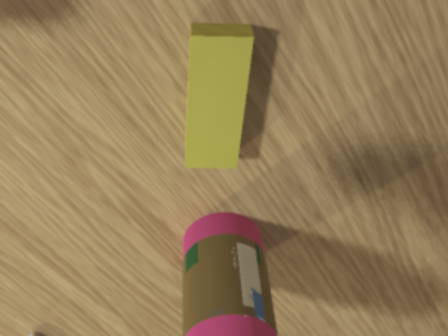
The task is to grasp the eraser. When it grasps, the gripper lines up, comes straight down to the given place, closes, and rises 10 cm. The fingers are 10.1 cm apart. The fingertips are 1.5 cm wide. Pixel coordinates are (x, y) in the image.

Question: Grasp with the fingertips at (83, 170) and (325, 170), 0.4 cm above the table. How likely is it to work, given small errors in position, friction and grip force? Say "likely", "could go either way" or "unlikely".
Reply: could go either way
